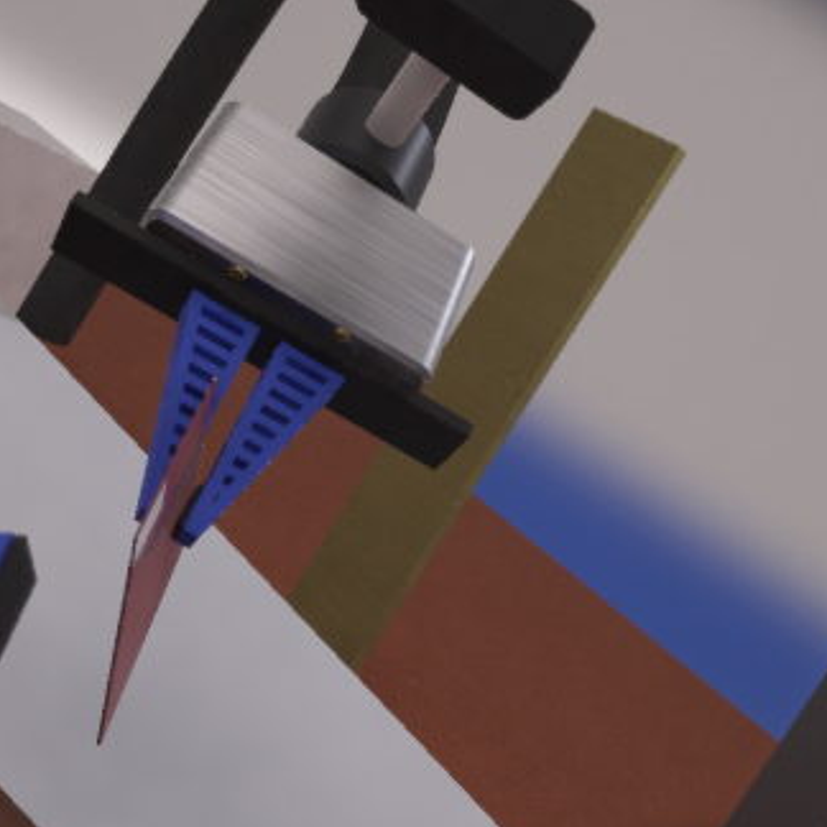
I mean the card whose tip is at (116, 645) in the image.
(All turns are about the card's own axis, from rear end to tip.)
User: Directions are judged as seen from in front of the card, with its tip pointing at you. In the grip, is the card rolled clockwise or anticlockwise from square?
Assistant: Anticlockwise
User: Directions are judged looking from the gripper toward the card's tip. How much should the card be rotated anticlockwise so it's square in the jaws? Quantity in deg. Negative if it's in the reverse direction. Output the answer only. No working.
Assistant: +18
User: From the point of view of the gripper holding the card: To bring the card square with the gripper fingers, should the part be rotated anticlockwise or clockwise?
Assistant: Anticlockwise
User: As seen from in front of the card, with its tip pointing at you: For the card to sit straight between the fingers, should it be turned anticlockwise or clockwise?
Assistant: Clockwise
